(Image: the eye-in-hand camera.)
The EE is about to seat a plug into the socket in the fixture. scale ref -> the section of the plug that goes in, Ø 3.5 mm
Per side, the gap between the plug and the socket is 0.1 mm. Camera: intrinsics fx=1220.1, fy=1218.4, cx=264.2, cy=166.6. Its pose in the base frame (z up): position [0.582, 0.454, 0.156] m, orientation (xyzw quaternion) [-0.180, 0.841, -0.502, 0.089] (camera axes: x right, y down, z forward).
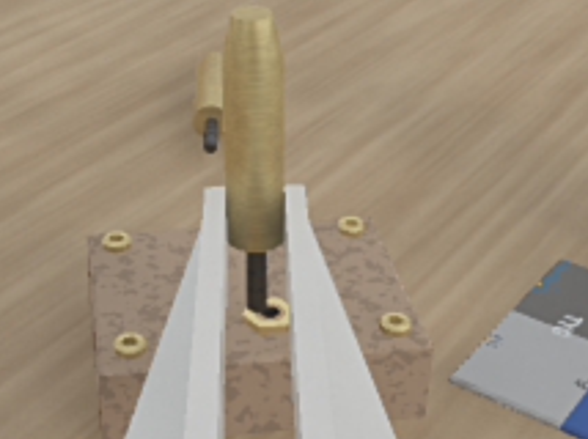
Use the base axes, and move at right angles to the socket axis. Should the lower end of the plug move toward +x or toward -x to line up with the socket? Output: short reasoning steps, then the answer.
Move to the right ≈ 2.1 mm, along [-0.93, -0.37, 0.00]
Move away from the viewer ≈ 9.7 mm, along [0.37, -0.93, 0.00]
x: 2.1 × -0.93 + 9.7 × 0.37 = 1.6 mm
So: +x
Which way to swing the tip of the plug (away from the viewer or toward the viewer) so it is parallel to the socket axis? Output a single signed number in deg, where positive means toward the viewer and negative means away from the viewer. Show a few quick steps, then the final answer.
If it were straight, the plug would be seen about 55° from end-on
It's seen about 55° from end-on
Its top leans 55 - 55 = 0°
So: 0
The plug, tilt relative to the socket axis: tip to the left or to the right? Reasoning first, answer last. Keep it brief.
Tip at x=257, y=309
50 mm back along its center line: x=252, y=27
If it were straight, that would be at x=266, y=29
The difference has a component of 15.0 px to the left
At about 6.82 px/mm, that's 15.0 / 6.82 = 2.2 mm
Its top leans asin(2.2 / 50) = 3° that way, so its tip points to the right
So: right
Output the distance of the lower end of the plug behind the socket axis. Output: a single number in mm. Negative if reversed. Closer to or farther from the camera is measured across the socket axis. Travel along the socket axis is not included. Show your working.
Tip at x=257, y=309, socket at x=269, y=312
Gap along the axis ≈ 7.4 mm
Pushed straight in, it lands at x=255, y=345
Its miss has a component of 33.7 px toward the viewer
Scale that way ≈ 3.45 px/mm
Offset = 33.7 / 3.45 = 9.8 mm
So: -9.8
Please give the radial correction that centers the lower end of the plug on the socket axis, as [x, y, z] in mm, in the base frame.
[1.6, -9.8, 0.0]
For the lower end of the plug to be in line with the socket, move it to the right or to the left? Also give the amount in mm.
right, 2.1 mm
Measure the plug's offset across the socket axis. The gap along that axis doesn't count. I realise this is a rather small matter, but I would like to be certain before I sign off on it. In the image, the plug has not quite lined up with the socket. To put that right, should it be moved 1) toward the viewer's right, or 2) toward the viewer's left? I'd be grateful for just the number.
1
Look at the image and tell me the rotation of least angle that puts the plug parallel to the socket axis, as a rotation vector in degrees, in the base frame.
[0, -3, 0]
